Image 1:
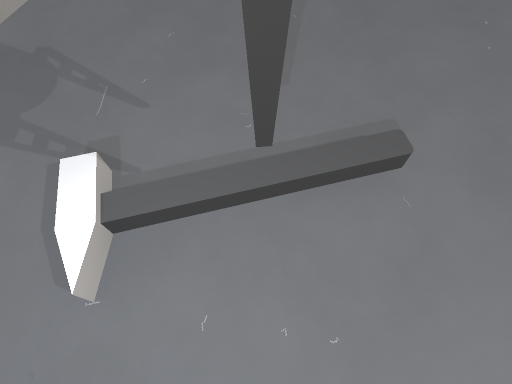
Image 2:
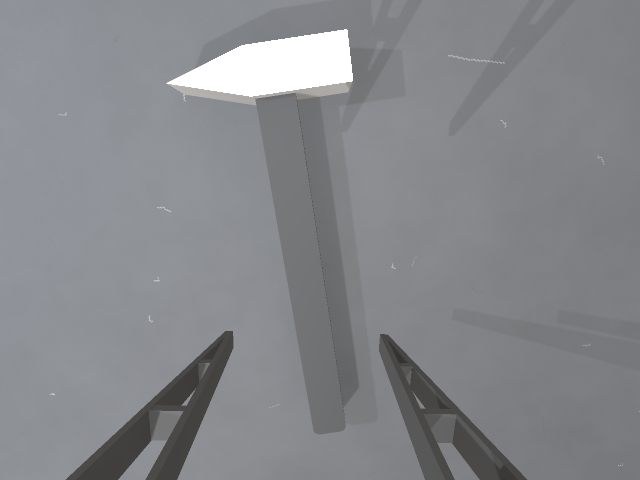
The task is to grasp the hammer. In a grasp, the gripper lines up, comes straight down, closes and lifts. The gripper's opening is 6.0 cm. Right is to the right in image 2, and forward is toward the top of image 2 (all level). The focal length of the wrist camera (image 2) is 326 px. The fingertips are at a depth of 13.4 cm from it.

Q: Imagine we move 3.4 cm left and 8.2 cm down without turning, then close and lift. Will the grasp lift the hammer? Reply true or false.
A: false

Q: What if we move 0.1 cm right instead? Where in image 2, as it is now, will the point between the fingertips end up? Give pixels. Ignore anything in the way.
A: (310, 340)

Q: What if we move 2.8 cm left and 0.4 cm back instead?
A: (239, 350)
